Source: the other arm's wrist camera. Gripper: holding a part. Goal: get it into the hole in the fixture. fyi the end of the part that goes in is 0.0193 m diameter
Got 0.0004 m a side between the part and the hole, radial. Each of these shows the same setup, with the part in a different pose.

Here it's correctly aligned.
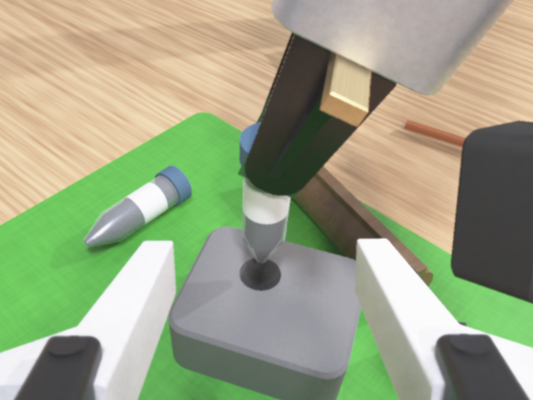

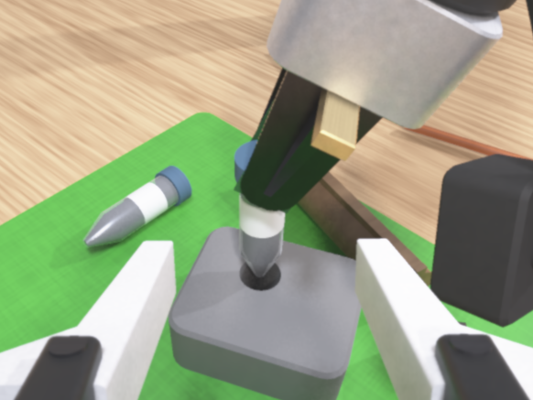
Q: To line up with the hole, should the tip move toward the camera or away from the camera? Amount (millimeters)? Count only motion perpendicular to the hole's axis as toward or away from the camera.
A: 0.0 mm

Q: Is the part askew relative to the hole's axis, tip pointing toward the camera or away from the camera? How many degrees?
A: toward, 3°

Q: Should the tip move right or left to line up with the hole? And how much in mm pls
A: right, 0.2 mm

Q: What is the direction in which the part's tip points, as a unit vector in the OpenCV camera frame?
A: [-0.01, 0.72, 0.69]

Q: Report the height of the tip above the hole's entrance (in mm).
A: 0.3 mm

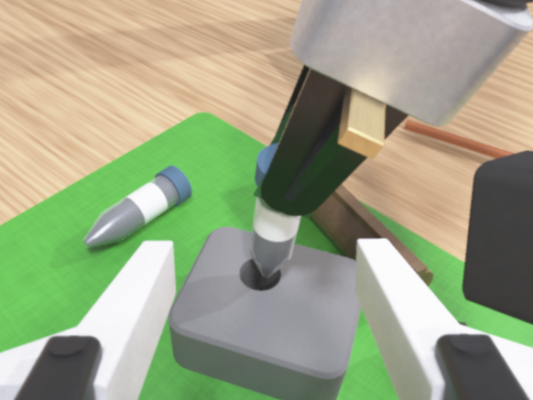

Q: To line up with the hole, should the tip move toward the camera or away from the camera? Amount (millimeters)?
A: away, 0.5 mm

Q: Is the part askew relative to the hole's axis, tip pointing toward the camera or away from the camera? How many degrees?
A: 0°

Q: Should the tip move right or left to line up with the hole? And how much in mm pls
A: left, 3.0 mm

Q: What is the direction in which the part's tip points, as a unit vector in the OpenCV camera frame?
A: [-0.09, 0.69, 0.72]

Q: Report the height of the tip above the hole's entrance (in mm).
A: 1.3 mm

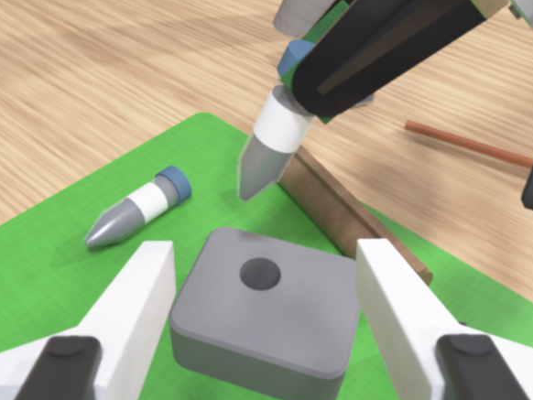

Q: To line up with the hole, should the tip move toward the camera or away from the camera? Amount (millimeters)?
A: toward, 7.0 mm

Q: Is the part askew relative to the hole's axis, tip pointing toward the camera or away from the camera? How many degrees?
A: toward, 5°

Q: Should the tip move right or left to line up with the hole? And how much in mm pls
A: right, 9.8 mm

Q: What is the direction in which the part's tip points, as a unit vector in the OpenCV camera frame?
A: [-0.38, 0.69, 0.62]

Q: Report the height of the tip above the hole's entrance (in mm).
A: 42.7 mm

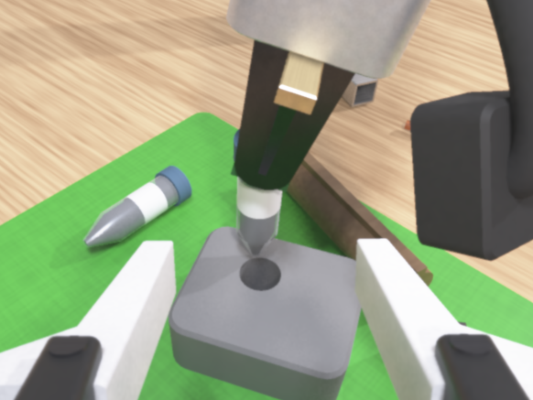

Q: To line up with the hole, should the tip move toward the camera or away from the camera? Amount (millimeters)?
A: toward, 10.6 mm

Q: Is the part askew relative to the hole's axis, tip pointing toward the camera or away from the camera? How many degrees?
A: 0°

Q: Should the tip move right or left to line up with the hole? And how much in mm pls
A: right, 3.1 mm

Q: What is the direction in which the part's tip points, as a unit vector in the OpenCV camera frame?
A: [-0.03, 0.69, 0.72]

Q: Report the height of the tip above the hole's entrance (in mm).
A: 2.7 mm

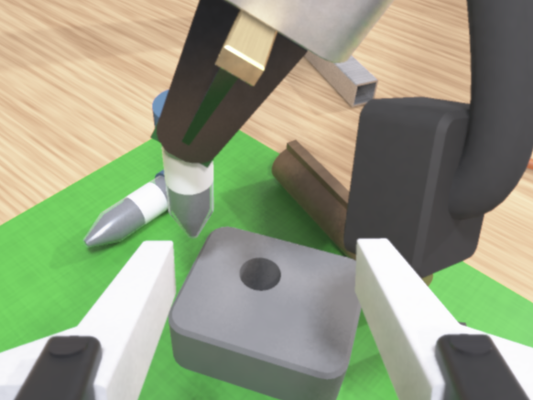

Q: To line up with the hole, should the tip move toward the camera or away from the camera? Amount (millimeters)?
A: toward, 3.9 mm

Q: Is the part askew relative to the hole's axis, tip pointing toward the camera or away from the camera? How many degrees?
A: 0°

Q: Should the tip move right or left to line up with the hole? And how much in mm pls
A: right, 31.4 mm

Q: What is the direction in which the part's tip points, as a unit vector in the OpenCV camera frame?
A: [-0.03, 0.69, 0.72]

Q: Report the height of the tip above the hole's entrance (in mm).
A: 23.4 mm
